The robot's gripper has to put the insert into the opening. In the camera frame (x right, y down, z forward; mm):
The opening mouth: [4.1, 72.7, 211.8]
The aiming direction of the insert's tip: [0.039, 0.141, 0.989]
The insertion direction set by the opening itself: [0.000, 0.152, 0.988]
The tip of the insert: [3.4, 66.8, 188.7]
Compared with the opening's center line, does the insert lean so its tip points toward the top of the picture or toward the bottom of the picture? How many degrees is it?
up, 1 degree
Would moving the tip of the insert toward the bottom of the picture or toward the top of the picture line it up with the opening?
down
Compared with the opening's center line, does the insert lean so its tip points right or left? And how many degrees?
right, 2 degrees
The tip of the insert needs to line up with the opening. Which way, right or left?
right
